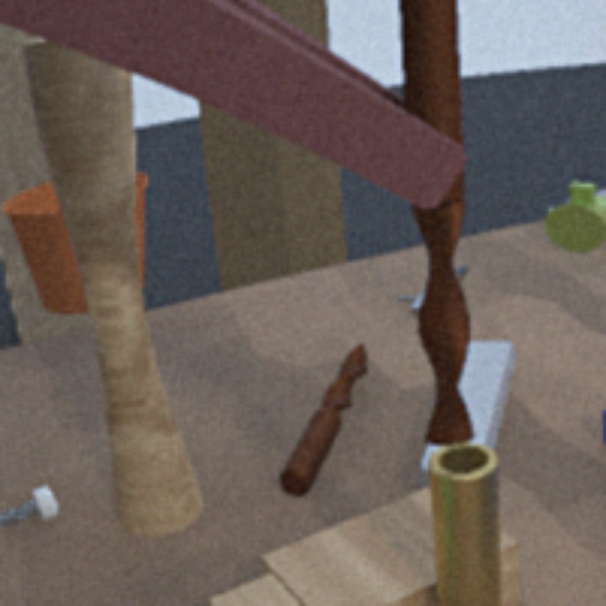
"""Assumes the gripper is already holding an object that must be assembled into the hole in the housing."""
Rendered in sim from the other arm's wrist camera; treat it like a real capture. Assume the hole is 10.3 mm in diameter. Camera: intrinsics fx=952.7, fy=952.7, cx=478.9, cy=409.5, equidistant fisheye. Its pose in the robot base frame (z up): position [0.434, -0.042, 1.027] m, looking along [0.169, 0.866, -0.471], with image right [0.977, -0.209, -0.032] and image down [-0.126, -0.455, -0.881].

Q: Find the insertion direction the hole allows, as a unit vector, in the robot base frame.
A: [0.00, 0.00, -1.00]
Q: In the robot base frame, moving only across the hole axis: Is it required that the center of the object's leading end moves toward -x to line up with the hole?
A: No
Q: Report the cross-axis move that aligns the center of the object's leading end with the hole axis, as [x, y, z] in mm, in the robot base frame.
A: [2.5, -0.3, 0.0]
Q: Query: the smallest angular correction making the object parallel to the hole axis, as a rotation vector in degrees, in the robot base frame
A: [0, 0, 0]
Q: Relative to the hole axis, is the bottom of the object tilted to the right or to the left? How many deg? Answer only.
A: 0°
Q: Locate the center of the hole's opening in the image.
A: (463, 458)
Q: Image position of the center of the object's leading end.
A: (449, 440)
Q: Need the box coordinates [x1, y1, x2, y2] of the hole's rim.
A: [437, 446, 488, 472]
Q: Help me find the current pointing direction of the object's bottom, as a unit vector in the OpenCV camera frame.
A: [0.03, 0.88, 0.47]
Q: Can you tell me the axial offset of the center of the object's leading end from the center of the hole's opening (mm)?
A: 5
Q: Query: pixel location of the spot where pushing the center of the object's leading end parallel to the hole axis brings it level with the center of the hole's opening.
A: (450, 459)
